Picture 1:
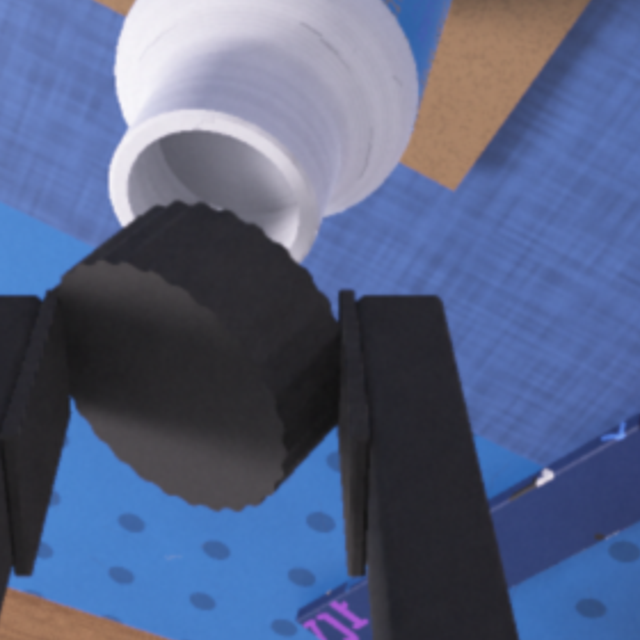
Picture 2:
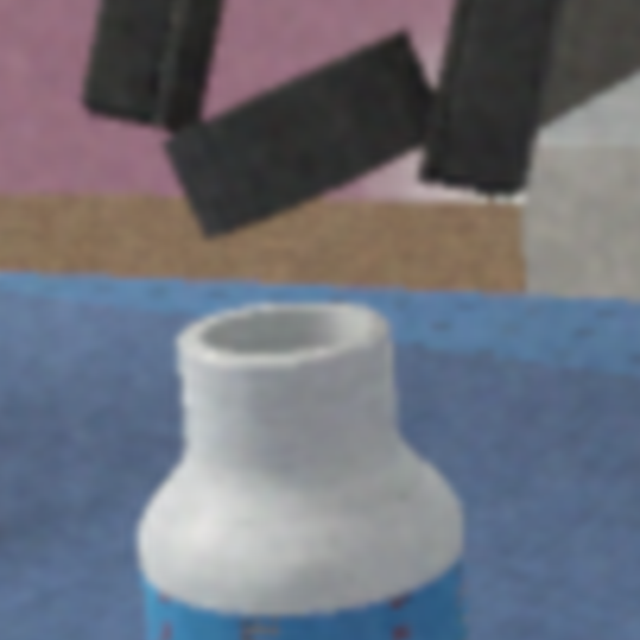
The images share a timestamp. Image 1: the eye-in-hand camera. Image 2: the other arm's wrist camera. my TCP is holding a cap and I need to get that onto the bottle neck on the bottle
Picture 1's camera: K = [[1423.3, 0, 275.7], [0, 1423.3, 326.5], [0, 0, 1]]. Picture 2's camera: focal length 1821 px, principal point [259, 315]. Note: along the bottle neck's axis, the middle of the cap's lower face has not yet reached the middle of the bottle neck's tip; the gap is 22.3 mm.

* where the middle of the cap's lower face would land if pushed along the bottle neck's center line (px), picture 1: [270, 227]
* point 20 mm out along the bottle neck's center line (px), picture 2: [273, 196]
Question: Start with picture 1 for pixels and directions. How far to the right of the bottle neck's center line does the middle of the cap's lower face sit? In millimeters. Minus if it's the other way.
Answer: +9.0
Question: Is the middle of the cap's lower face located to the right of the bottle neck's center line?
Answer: yes
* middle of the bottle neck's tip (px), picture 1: [211, 205]
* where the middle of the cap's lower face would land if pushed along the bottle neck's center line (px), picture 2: [337, 334]
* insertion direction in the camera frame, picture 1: [0.23, -0.64, 0.73]
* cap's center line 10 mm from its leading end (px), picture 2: [297, 117]
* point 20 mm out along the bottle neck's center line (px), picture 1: [171, 292]
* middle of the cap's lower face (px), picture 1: [230, 327]
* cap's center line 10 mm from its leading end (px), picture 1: [185, 369]
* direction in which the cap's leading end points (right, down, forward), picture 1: [0.56, -0.53, 0.63]
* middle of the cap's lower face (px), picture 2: [326, 182]
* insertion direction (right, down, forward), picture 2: [0.08, 0.96, 0.26]
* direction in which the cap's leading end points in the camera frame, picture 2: [0.42, 0.90, 0.13]
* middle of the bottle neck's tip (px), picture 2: [284, 329]
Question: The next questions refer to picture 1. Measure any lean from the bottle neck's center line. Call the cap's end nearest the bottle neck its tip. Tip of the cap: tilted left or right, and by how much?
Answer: Right by 20.0°
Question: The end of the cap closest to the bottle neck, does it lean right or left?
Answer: It leans right.
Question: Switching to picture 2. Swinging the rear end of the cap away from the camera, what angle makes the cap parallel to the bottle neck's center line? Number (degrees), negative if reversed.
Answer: -6.5
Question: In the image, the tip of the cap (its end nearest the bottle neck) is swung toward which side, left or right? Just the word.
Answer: right
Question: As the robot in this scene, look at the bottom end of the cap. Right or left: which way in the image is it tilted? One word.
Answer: right
